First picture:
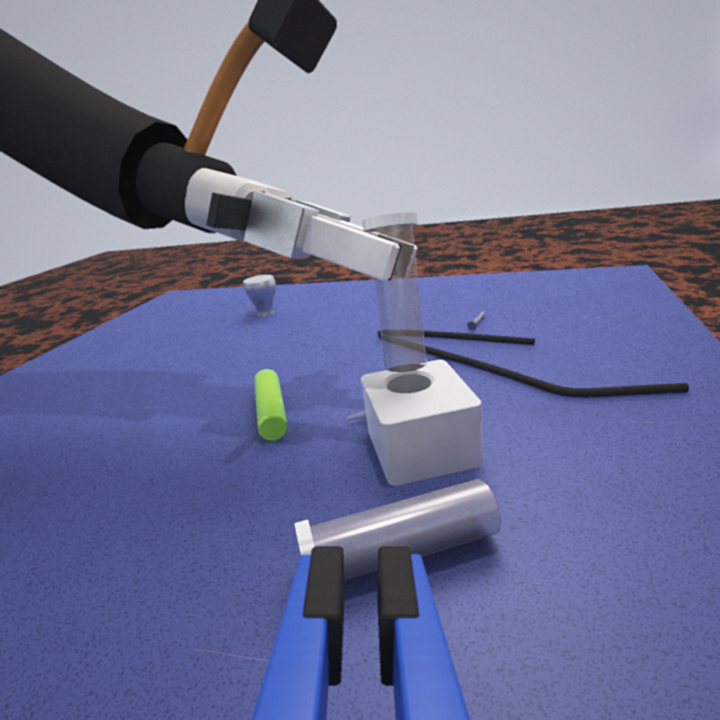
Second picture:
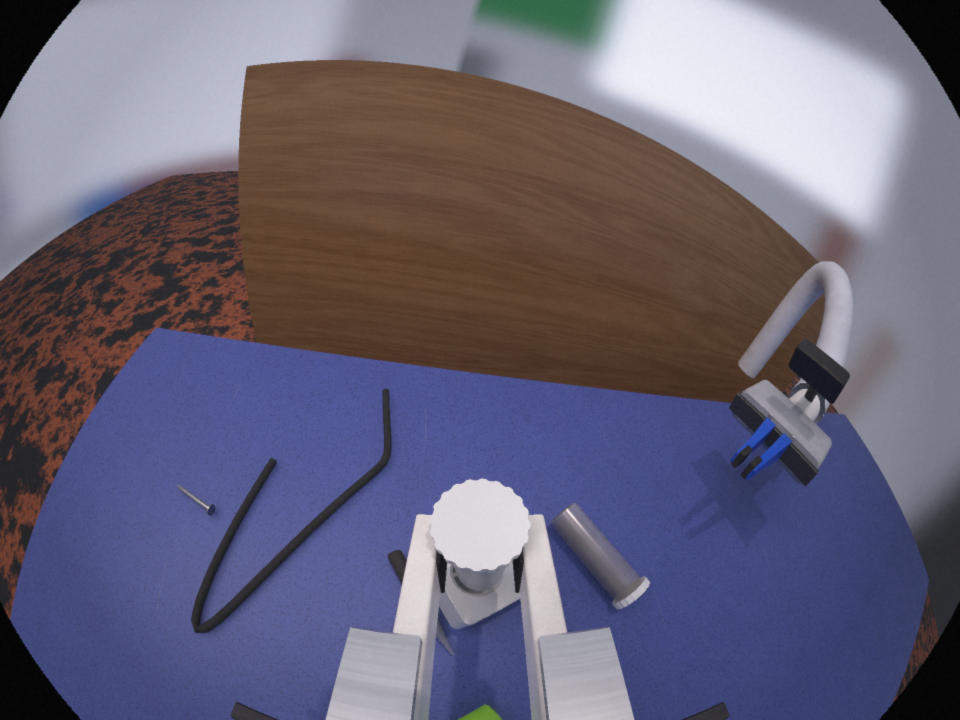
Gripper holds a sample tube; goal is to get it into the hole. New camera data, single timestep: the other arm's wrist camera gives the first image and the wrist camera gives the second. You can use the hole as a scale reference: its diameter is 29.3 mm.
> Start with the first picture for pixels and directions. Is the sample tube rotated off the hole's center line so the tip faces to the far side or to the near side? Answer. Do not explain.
Near side

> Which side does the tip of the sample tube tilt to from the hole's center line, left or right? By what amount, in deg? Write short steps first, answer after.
Tip at (406, 367)
50 mm back along its center line: (397, 290)
If it were straight, that would be at (398, 293)
The difference has a component of 1.1 px left
At about 1.63 px/mm, that's 1.1 / 1.63 = 0.7 mm
Its back end leans asin(0.7 / 50) = 1° that way, so its tip points right
Answer: Right, 1 degree

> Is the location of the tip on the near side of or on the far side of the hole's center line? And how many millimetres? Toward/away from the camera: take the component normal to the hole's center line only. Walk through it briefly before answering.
The first picture: tip at (406, 367), hole at (408, 381)
The second picture: tip at (480, 569), hole at (477, 571)
Let g be the gap along the axis, d the offset away from the first picture's camera, and s the offset to the right in the first picture
s ≈ -0.9 mm
In the first picture it looks 8.8 mm out along the axis: 0.89 g + 0.45 d = 8.8
In the second picture it looks 2.1 mm out along the axis: 0.33 g - 0.81 d + 0.49 s = 2.1
Solving: g = 9.5 mm, d = 0.7 mm
Answer: Far side, 0.7 mm
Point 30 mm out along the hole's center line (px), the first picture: (404, 338)
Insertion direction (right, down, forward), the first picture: [0.13, 0.90, 0.42]
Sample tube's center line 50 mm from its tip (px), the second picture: (480, 551)
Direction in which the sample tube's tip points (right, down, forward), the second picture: [0.00, 0.71, 0.70]
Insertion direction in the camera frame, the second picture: [-0.24, 0.75, 0.62]
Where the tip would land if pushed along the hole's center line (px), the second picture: (476, 572)
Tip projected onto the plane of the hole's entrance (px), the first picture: (407, 380)
